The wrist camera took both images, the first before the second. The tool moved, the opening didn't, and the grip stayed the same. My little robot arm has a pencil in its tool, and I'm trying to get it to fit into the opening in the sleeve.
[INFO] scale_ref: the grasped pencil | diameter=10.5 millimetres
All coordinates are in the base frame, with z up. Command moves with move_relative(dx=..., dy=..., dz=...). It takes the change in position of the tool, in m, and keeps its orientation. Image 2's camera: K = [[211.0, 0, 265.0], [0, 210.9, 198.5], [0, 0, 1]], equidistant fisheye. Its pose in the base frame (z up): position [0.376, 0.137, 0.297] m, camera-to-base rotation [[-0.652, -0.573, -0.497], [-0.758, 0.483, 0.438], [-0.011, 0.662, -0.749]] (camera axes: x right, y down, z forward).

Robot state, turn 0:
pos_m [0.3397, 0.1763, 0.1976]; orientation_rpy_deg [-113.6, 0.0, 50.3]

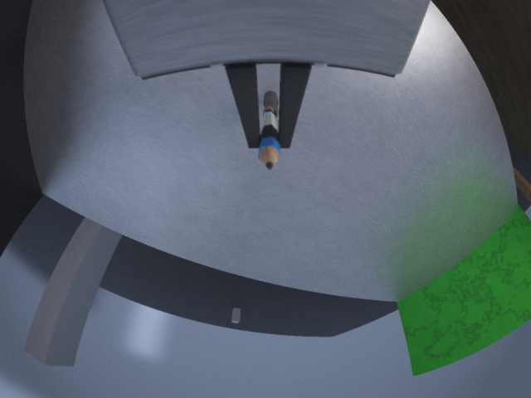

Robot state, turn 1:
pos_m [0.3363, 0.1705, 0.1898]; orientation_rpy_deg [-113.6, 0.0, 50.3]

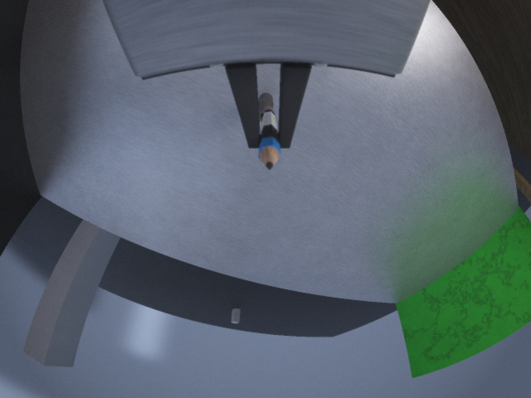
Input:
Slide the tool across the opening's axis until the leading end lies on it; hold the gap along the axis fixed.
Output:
move_relative(dx=-0.0061, dy=0.0099, dz=0.0000)
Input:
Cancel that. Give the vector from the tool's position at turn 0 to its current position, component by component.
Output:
[-0.0034, -0.0058, -0.0078]
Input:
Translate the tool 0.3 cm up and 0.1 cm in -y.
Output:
move_relative(dx=0.0000, dy=-0.0010, dz=0.0030)
